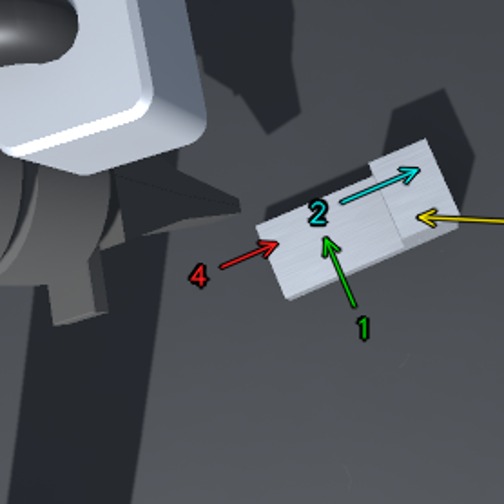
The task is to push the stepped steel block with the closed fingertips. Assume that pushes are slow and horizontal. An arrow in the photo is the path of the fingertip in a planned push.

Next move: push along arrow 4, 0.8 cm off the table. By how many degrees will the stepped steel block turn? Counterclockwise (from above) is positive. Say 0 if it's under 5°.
0
